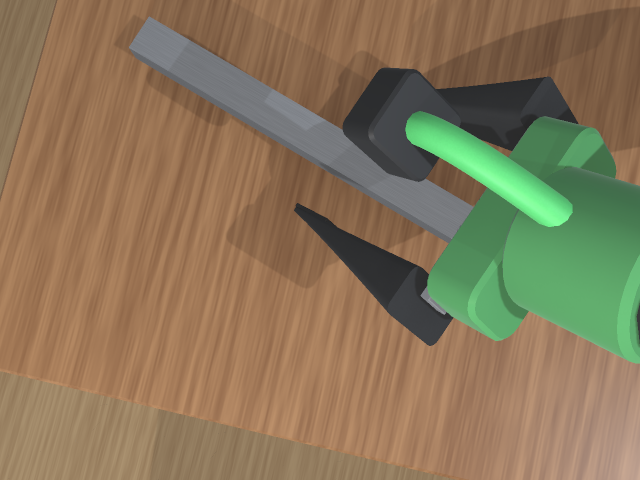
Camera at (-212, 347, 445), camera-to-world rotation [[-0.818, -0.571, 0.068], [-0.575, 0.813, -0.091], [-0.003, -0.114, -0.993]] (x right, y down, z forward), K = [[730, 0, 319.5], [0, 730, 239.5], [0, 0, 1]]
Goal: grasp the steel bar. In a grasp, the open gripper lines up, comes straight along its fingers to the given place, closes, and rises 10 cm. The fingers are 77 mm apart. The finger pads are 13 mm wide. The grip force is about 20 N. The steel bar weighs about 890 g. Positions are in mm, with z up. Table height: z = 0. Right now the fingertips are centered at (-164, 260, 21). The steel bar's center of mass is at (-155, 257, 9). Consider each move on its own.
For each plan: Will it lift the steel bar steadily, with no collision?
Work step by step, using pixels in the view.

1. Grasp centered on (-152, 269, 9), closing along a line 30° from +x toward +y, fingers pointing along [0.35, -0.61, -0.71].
Open fingertips: (253, 154) and (379, 166)
Their height above the table: 9 mm
Way in: a finger hits the steel bar at (381, 191).
Answer: No.

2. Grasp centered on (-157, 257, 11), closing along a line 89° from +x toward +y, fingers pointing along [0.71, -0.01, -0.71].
Open fingertips: (296, 199) and (370, 98)
Their height above the table: 11 mm
Way in: clear.
The fingers overlap it by 16 mm from their tips.
Width at the pads: 24 mm
Once gripped, the pads press on it about 5° from head-on.
Weight: about 890 g
Center of mass: (330, 148)
The pads can hold that.
Answer: Yes.

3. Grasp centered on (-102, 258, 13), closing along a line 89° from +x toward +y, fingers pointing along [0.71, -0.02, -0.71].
Open fingertips: (219, 148) and (295, 49)
Their height above the table: 13 mm
Way in: clear.
The fingers overlap it by 14 mm from their tips.
Width at the pads: 24 mm
Once gripped, the pads press on it about 5° from head-on.
Weight: about 890 g
Center of mass: (330, 148)
That's more twist than the pads can resist.
Answer: No.
